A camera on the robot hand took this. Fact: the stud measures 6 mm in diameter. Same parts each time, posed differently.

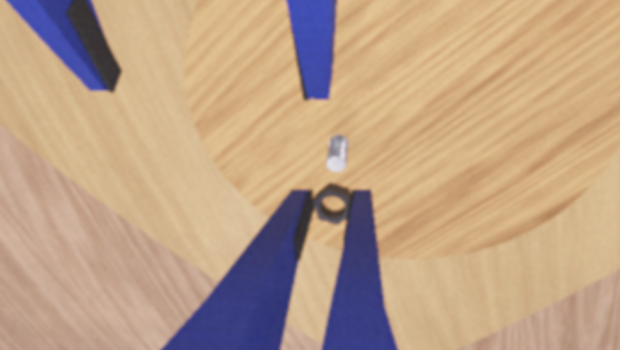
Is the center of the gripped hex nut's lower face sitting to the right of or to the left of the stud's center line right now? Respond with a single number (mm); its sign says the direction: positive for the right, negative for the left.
0.8
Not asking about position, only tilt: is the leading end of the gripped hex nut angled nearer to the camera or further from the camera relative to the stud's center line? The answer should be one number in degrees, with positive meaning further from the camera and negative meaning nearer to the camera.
16
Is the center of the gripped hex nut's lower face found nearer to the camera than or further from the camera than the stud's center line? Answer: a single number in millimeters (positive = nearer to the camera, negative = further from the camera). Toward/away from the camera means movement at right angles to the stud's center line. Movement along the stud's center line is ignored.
-1.8
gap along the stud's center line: 12.6 mm

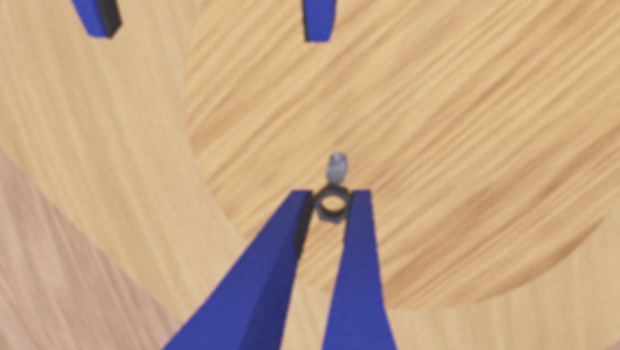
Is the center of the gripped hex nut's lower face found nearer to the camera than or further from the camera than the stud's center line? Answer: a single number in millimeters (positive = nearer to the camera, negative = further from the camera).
-6.5
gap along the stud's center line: 0.9 mm

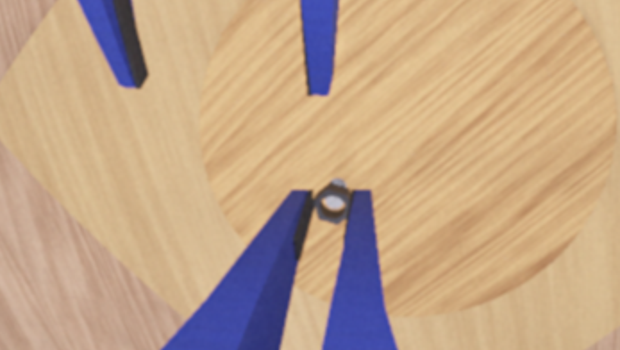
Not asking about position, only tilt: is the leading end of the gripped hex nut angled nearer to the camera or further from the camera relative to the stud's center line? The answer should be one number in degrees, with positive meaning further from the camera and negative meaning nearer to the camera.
0
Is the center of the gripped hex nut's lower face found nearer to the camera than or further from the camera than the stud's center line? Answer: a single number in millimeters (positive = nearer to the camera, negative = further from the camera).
10.1
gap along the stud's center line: 17.6 mm

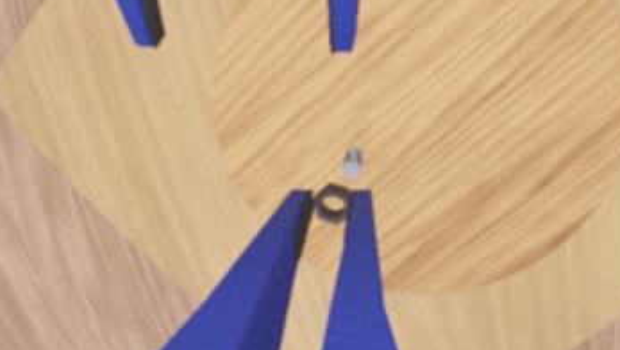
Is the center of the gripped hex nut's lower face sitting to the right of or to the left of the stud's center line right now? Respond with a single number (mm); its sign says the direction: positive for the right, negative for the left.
-3.0
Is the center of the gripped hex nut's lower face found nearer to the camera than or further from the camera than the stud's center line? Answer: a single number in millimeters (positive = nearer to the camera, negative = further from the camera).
-0.9
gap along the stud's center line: 18.3 mm
